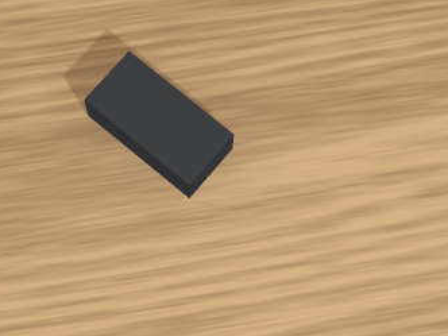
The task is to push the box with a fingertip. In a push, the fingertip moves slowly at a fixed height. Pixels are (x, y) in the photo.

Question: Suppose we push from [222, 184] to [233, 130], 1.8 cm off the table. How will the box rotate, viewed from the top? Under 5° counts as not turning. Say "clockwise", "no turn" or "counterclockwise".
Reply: counterclockwise
